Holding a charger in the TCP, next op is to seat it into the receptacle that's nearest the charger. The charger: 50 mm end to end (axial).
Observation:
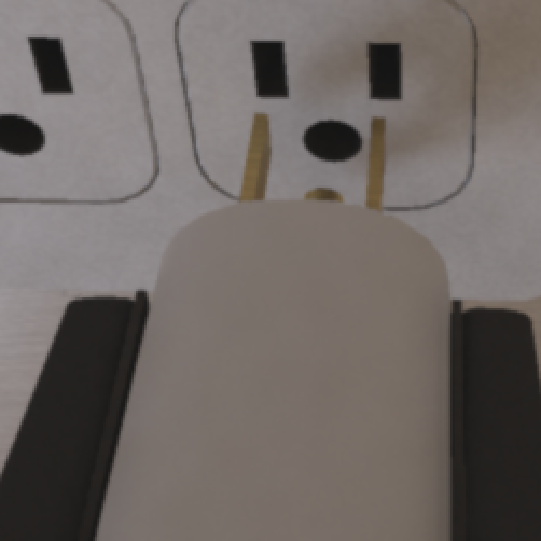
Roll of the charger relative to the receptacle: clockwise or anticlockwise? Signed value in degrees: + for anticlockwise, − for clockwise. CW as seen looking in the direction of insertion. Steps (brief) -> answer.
Across its tip, its midline runs from x=259, y=162 to x=385, y=165
Matched to the receptacle, that would run from x=259, y=163 to x=385, y=164
So it's rolled about 2° clockwise
=> -2

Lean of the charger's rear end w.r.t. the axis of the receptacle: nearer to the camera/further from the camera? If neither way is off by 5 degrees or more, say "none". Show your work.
If it were straight, the charger would be seen about 48° from end-on
It's seen about 49° from end-on
Its rear end leans 49 - 48 = 1° further from the camera, so its tip points nearer to the camera
=> none

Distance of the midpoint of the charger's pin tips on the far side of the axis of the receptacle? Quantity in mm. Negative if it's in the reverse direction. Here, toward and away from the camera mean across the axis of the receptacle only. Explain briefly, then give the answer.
Tip at x=322, y=164, receptacle at x=330, y=104
Gap along the axis ≈ 3.5 mm
Pushed straight in, it lands at x=325, y=141
Its miss has a component of 36.8 px further from the camera
Scale that way ≈ 6.22 px/mm
Offset = 36.8 / 6.22 = 5.9 mm
=> 5.9
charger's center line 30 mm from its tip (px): x=294, y=415
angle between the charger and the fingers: 2 degrees
